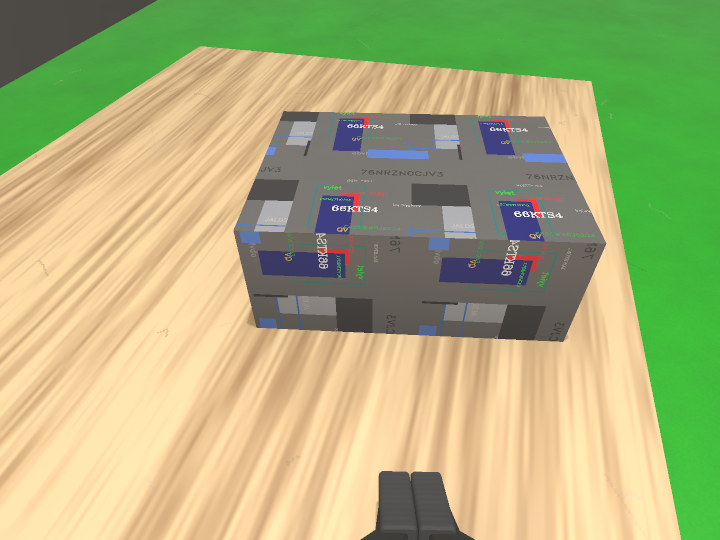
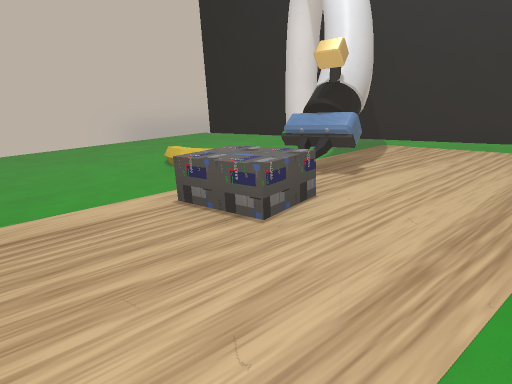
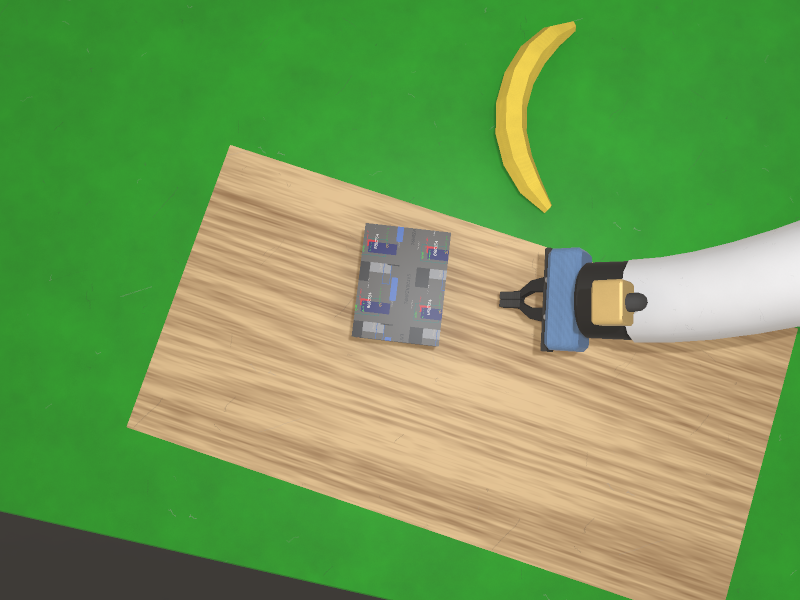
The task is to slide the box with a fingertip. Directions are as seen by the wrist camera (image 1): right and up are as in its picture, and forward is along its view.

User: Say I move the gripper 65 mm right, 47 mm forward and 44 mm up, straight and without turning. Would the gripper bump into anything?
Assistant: Yes

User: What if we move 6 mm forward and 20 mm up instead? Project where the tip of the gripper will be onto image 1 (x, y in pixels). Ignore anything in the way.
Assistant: (407, 407)

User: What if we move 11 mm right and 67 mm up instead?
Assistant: (453, 218)
